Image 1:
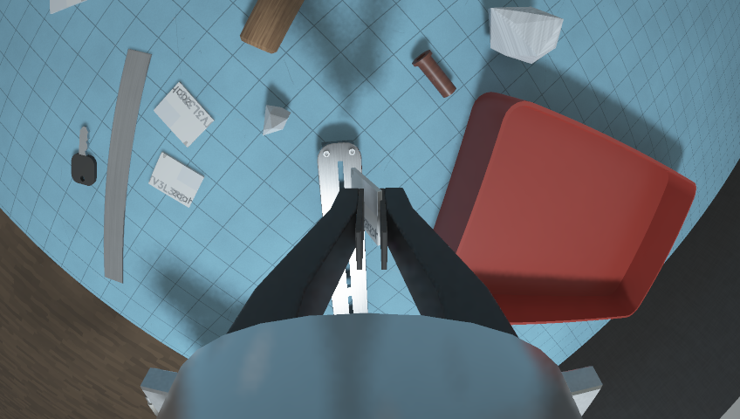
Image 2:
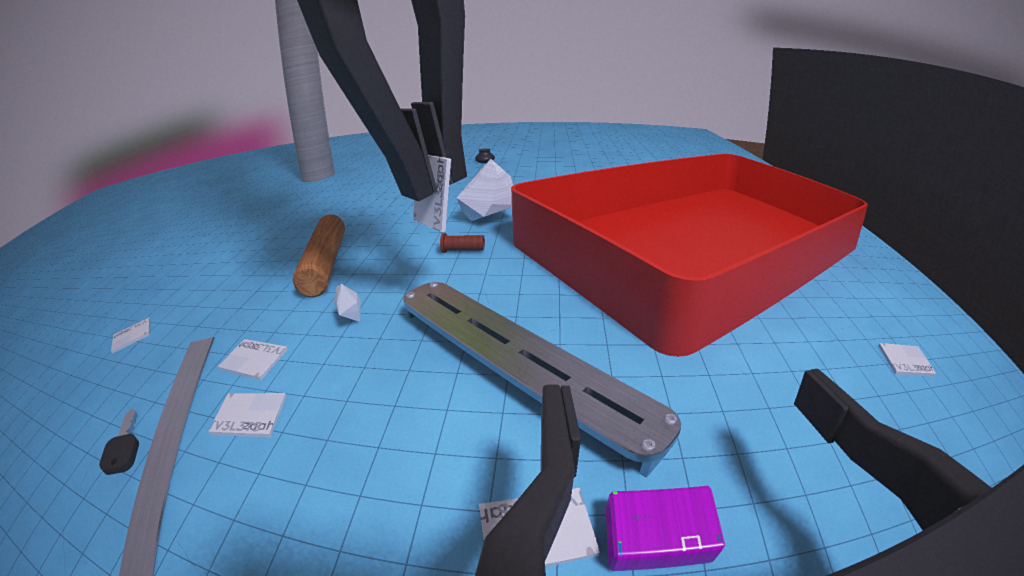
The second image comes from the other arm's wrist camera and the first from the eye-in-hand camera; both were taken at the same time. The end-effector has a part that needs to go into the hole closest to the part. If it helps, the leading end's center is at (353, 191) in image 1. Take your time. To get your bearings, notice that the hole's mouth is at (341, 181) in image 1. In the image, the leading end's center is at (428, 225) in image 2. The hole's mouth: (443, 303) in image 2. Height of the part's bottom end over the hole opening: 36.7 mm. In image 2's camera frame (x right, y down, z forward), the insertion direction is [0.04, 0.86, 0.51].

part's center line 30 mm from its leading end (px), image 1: (377, 217)
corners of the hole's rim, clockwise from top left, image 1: (337, 161), (342, 160), (345, 200), (340, 201)
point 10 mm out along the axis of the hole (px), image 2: (440, 284)
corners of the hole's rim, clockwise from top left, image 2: (426, 295), (431, 292), (461, 311), (456, 314)
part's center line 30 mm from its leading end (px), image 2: (432, 160)
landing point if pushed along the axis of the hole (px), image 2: (438, 294)
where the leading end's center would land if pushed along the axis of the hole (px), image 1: (345, 167)
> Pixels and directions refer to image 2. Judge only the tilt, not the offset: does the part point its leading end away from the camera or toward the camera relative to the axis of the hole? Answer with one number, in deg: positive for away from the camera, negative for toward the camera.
-6
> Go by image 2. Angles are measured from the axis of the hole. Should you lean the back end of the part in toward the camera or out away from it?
toward
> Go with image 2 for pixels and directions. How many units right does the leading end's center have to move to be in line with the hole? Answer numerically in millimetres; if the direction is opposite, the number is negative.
1.8
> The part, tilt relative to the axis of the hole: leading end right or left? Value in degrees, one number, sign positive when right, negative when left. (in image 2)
-10
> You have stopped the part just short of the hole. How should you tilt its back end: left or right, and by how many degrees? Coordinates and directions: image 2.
Left, 10°
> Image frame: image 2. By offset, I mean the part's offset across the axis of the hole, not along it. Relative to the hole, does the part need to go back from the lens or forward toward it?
Forward toward the lens, 8.5 mm.
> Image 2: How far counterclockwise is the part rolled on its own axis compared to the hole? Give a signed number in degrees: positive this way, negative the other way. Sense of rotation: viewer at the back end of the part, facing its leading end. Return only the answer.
-1
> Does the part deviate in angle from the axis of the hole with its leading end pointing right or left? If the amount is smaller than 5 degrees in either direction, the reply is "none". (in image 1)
left
